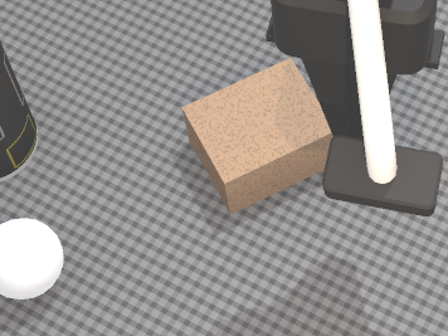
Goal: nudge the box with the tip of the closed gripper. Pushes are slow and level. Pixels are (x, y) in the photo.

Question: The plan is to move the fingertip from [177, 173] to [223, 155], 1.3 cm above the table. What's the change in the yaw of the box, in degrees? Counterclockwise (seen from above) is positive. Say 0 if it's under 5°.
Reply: 0
